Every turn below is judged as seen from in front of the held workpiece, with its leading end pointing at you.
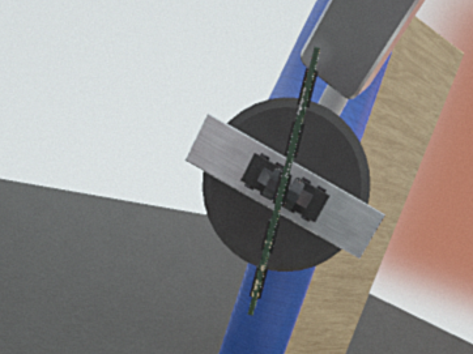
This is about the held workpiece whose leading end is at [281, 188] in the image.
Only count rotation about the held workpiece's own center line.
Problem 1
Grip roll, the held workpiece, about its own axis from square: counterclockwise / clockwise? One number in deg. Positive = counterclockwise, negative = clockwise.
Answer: 14

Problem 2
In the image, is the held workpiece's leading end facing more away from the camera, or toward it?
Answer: Toward

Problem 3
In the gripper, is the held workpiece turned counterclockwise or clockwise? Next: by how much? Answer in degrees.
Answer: 14 degrees counterclockwise
